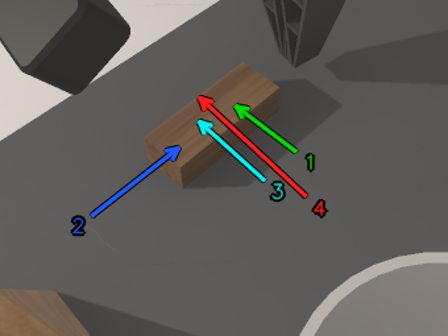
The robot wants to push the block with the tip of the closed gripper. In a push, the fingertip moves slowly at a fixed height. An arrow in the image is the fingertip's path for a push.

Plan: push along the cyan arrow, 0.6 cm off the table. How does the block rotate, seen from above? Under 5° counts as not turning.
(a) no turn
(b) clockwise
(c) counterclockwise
b
